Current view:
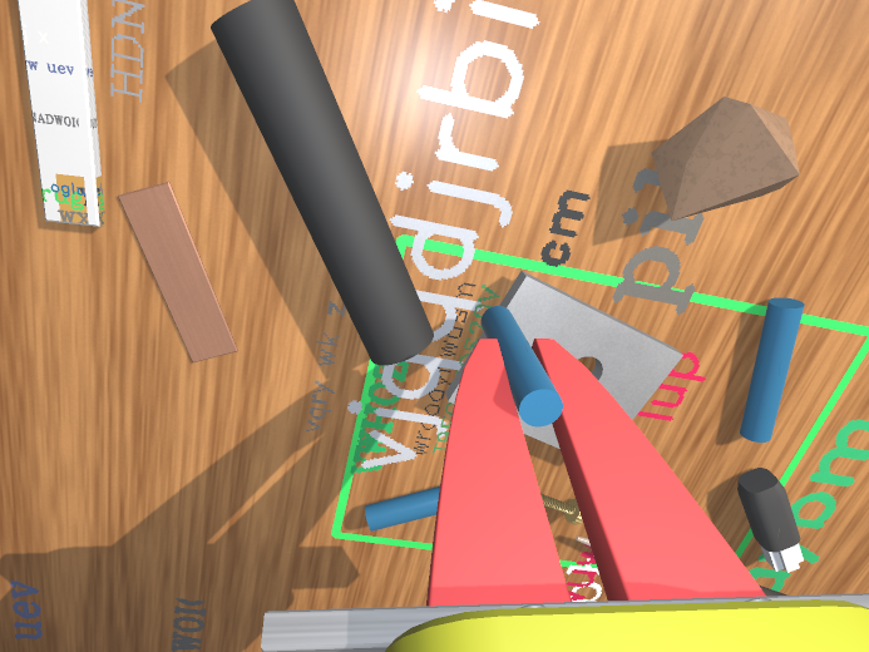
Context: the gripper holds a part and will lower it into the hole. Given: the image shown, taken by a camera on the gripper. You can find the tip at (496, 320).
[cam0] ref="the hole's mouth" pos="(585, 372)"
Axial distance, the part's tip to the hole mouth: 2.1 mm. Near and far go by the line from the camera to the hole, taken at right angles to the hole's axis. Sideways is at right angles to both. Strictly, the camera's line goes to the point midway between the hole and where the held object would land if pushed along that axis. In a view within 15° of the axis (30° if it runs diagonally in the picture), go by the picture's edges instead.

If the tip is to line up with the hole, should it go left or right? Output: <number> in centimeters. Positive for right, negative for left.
1.3

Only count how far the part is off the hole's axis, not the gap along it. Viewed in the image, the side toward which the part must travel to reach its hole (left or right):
Right

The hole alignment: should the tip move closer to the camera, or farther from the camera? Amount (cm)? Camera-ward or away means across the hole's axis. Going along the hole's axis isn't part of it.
3.5 cm farther

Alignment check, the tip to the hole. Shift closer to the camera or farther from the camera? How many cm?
3.5 cm farther

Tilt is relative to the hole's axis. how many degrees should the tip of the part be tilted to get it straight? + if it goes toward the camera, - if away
+2°

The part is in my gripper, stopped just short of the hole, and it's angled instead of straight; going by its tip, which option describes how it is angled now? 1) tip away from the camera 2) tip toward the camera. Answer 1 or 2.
1

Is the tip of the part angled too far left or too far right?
Too far right

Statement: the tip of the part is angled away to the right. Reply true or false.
true
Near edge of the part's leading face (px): (488, 309)
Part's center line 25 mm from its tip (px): (514, 355)
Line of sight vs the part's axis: 25 degrees
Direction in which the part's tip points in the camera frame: [-0.01, -0.42, 0.91]
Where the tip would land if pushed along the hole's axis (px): (495, 318)
